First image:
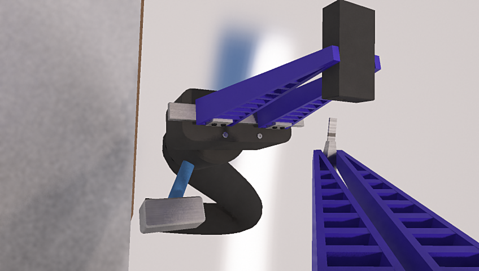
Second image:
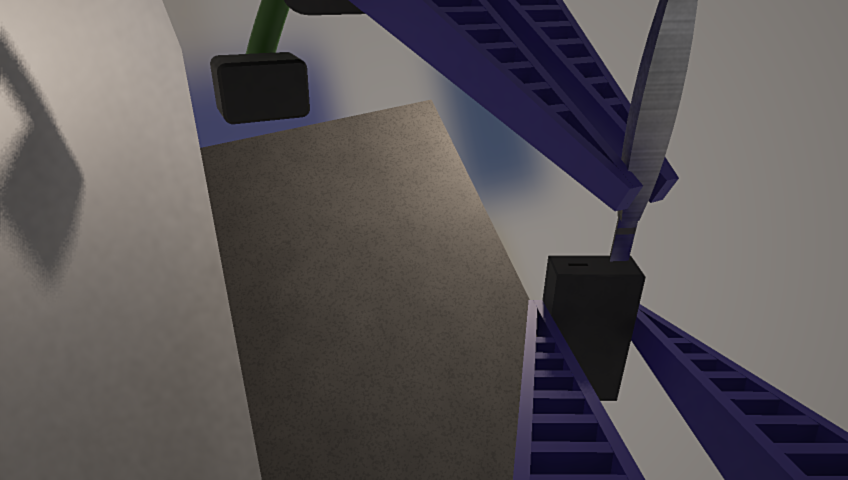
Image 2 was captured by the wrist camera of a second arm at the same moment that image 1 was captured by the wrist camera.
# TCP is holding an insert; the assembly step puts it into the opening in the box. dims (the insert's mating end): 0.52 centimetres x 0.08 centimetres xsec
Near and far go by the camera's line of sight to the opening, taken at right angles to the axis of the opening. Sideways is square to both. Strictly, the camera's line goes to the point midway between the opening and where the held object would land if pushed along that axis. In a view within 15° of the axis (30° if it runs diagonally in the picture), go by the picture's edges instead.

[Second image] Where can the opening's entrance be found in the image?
x=578, y=264

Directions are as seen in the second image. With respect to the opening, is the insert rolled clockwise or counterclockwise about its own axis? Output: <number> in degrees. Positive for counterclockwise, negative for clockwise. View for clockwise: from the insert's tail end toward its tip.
3

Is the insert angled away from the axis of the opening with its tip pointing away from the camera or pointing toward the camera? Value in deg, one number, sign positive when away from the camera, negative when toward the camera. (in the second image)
6

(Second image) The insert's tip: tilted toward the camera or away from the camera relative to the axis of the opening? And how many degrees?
6° away

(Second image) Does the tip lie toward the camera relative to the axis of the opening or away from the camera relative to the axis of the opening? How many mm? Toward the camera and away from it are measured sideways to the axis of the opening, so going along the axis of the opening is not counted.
9 mm toward

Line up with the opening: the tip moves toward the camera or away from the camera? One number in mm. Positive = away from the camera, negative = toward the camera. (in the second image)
9

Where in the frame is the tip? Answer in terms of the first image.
x=333, y=117

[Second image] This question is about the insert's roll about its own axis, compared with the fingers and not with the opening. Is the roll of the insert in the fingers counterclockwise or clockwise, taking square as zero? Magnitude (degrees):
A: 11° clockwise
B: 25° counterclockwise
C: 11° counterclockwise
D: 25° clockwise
D

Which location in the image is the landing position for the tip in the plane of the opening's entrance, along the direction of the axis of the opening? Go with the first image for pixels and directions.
x=333, y=102

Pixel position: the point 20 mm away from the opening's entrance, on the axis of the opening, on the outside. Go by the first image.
x=340, y=137

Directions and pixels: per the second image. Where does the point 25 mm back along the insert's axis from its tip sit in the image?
x=637, y=177

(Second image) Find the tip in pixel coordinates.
x=618, y=260

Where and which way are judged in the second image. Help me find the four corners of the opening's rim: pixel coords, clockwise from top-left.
x=567, y=263, x=587, y=263, x=588, y=266, x=568, y=266

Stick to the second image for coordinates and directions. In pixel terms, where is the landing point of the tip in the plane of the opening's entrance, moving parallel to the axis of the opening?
x=613, y=286

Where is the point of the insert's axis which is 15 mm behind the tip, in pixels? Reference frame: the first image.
x=330, y=144

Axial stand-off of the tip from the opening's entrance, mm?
9 mm

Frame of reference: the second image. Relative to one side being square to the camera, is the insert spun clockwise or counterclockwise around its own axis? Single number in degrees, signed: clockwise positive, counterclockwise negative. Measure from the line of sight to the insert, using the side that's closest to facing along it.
-26

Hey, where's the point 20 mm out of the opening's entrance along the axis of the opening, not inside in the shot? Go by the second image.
x=588, y=203

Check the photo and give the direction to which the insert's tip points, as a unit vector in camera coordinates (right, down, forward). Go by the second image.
[0.01, 0.83, 0.55]

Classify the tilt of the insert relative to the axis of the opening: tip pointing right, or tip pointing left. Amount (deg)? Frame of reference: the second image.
1° left

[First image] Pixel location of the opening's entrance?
x=340, y=99

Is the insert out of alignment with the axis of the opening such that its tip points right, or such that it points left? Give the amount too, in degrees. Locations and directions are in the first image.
5° right

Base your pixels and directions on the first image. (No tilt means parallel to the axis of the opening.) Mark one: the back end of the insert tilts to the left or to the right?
left
